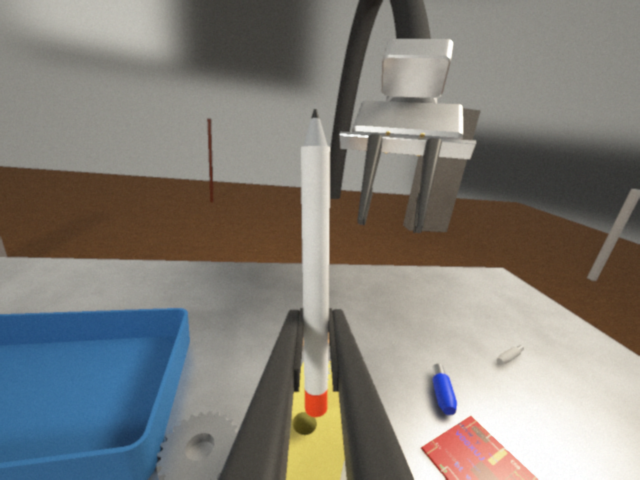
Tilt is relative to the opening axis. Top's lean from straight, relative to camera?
7° away from the camera.

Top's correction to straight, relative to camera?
7° toward the camera.

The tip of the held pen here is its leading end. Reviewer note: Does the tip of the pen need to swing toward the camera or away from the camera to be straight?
The tip needs to swing 7° away from the camera.

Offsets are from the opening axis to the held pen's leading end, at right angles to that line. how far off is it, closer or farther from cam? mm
farther, 2.1 mm

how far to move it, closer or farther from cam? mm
closer, 2.1 mm

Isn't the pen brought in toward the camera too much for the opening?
No

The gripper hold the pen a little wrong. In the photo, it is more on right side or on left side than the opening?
Right side

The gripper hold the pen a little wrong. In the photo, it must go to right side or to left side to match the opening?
Left side

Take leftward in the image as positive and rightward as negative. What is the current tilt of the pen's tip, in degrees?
-6°

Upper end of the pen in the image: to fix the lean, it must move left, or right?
right
